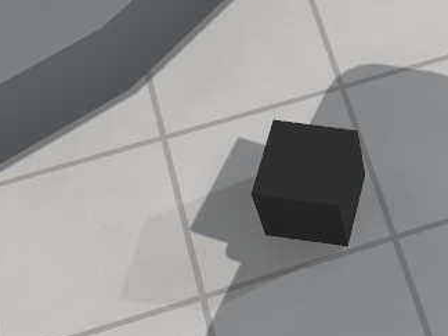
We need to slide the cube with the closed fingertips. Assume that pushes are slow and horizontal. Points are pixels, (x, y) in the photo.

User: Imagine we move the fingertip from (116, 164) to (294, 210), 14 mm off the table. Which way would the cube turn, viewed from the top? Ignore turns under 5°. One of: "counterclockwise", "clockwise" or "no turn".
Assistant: counterclockwise
